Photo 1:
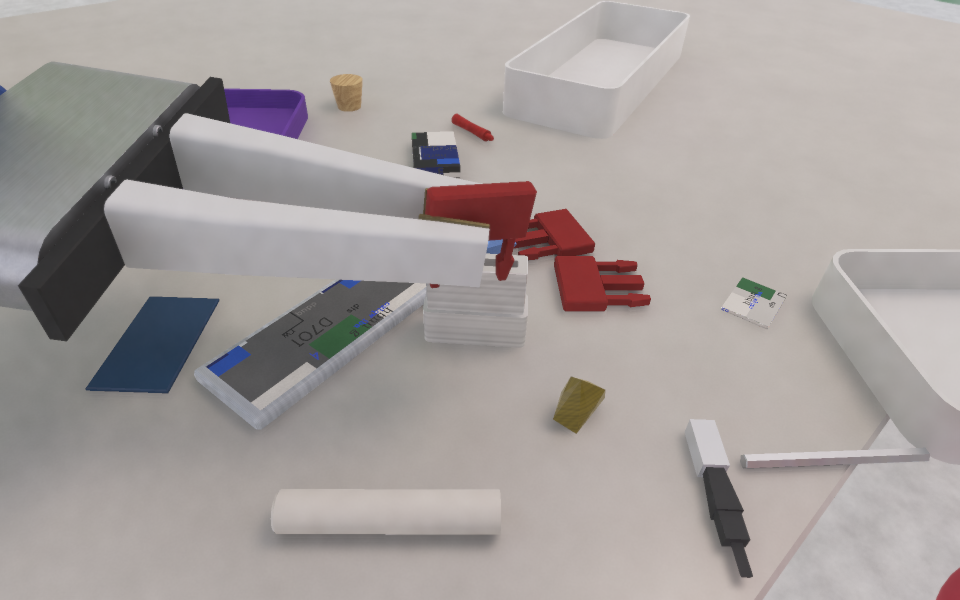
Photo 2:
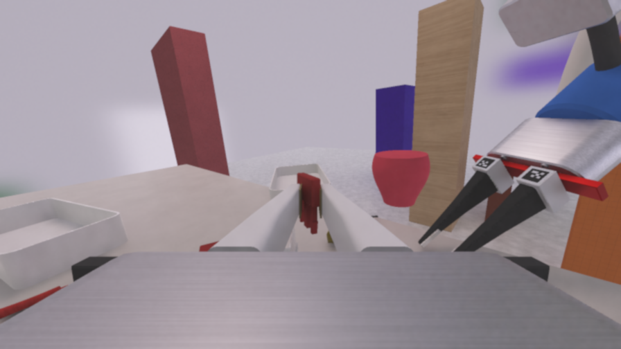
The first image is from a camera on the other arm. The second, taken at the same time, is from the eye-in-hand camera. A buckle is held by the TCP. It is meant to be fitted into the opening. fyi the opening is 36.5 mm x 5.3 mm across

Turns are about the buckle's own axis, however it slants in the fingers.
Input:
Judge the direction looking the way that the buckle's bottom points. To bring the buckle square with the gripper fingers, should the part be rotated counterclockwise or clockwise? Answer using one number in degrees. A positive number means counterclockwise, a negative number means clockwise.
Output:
-21
